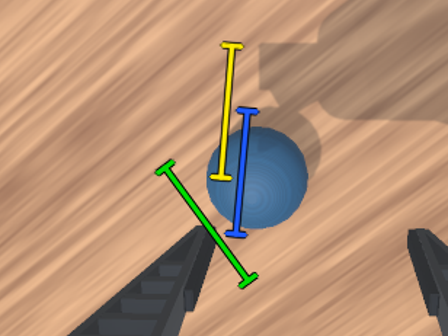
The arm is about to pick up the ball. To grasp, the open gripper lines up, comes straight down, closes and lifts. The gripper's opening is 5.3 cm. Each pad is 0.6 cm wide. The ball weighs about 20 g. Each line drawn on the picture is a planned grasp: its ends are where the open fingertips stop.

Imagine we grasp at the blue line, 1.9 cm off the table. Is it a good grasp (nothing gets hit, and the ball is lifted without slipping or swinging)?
Yes.
